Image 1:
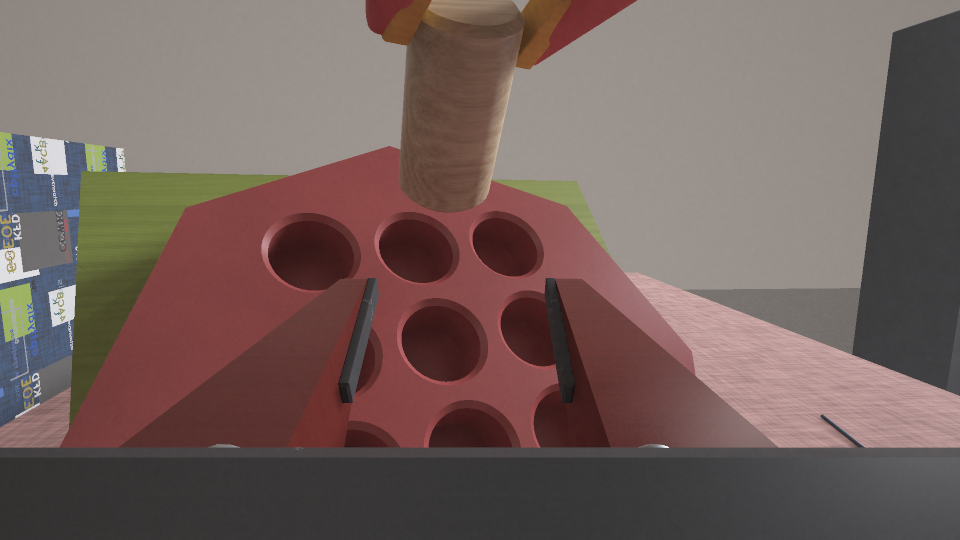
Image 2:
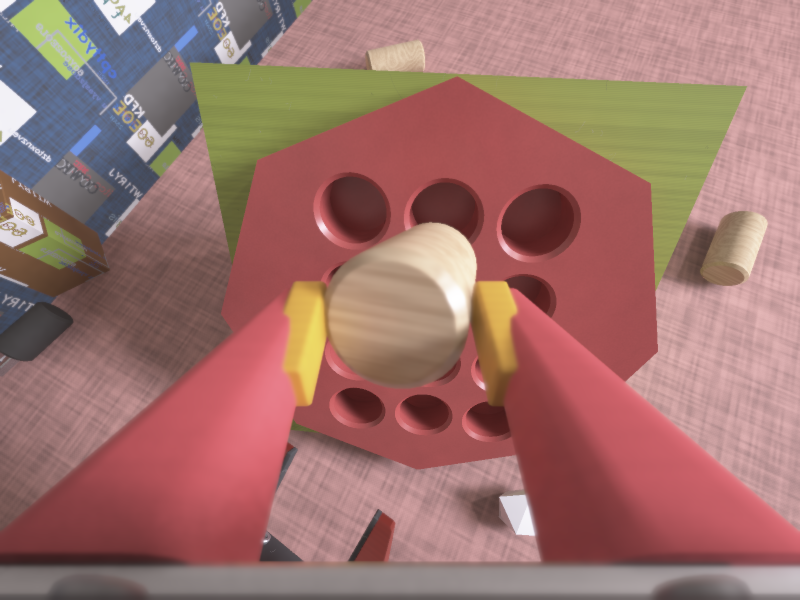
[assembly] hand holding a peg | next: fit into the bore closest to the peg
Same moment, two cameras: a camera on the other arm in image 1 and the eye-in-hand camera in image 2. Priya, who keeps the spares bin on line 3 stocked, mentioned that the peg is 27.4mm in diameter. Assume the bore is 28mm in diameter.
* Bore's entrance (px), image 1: (418, 247)
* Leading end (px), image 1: (443, 187)
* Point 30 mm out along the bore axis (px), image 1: (443, 195)
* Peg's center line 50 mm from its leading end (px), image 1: (466, 20)
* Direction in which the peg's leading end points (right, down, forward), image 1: [-0.16, 0.67, 0.73]
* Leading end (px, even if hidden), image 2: (432, 266)
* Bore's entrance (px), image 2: (443, 219)
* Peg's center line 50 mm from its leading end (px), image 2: (395, 318)
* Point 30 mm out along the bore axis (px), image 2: (444, 246)
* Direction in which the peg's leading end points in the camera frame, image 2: [0.22, -0.28, 0.93]
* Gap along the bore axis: 38.2 mm
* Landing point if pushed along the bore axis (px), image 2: (434, 227)
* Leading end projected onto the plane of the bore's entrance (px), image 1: (411, 255)
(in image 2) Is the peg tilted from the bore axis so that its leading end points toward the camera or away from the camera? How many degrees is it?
Away, 13°
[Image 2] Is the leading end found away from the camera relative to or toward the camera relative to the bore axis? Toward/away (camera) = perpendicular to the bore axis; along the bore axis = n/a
Away
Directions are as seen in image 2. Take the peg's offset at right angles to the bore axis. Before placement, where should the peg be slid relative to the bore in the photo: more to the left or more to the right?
It should be slid more to the right.
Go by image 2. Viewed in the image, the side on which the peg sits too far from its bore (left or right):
Left
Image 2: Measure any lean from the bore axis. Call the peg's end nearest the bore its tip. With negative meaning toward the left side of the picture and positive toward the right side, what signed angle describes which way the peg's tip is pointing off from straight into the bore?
+7°
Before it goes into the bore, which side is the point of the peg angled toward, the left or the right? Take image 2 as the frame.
It's angled toward the right.
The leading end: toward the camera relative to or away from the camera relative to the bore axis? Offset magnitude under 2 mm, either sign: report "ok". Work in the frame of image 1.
Toward
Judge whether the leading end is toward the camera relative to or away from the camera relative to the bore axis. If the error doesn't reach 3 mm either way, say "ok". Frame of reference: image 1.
Toward
